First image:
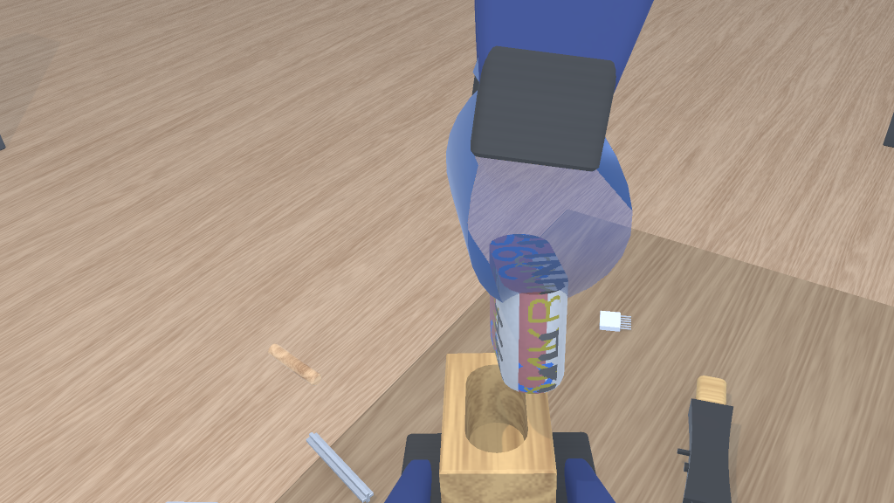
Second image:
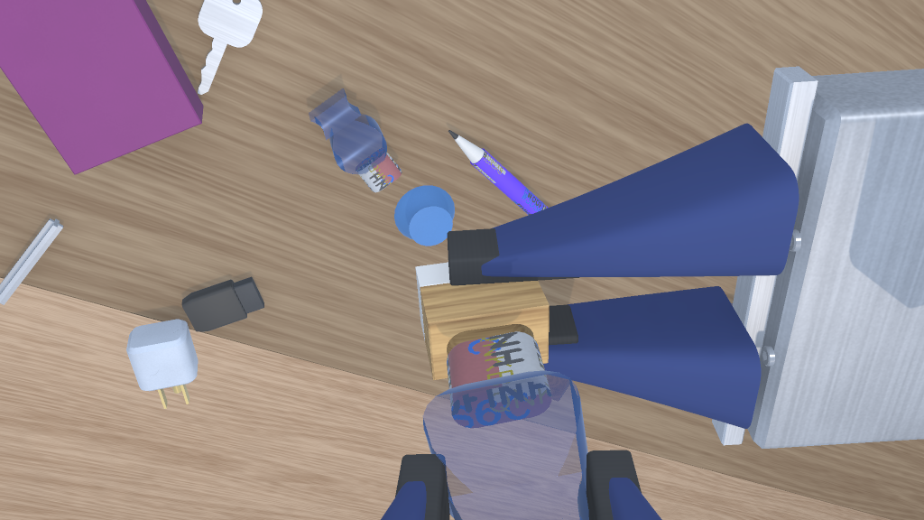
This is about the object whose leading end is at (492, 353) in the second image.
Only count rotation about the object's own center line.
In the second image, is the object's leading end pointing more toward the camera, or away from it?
away

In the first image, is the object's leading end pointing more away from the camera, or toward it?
away

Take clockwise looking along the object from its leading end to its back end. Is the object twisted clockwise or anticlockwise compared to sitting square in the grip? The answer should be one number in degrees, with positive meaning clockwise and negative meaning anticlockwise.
7
